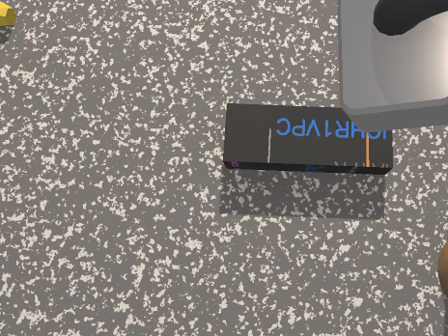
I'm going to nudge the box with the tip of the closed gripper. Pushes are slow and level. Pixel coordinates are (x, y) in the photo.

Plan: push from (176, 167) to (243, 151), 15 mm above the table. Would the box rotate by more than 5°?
No
